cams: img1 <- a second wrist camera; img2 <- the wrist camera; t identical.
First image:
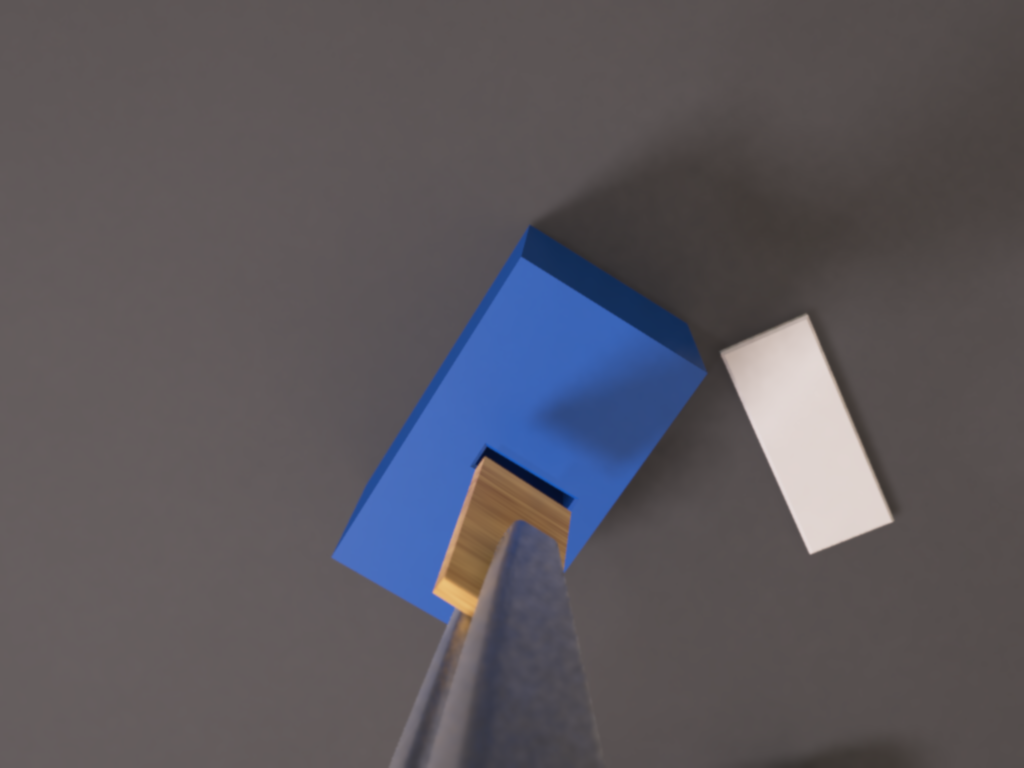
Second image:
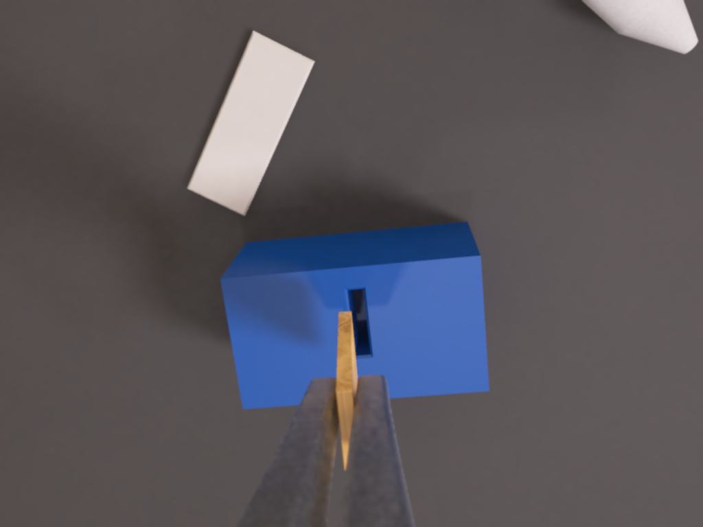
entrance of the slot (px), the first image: (524, 482)
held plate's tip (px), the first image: (523, 490)
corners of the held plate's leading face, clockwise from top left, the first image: (485, 455), (571, 511), (561, 524), (475, 469)
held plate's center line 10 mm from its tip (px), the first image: (517, 516)
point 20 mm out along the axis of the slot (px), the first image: (519, 529)
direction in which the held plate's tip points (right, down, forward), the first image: [0.11, -0.33, 0.94]
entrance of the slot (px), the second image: (359, 323)
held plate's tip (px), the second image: (348, 343)
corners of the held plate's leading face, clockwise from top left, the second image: (338, 311), (351, 310), (357, 375), (345, 376)
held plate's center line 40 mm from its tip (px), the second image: (348, 427)
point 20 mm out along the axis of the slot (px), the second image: (355, 355)
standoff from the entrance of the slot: 10.1 mm
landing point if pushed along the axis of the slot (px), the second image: (350, 328)
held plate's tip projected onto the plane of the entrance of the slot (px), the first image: (526, 468)
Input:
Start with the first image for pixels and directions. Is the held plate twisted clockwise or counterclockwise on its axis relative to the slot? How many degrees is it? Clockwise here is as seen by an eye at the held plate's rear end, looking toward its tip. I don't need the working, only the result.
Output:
clockwise, 1 deg
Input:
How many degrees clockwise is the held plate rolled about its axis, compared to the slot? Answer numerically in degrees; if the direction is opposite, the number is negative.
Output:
1
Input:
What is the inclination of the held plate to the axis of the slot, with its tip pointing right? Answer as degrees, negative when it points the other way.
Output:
3
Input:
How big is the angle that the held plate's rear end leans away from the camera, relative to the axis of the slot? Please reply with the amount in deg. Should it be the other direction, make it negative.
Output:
2
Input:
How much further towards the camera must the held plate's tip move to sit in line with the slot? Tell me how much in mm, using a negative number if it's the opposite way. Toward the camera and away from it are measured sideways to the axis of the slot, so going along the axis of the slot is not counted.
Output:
-2.8
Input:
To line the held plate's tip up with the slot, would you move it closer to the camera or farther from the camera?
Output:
farther
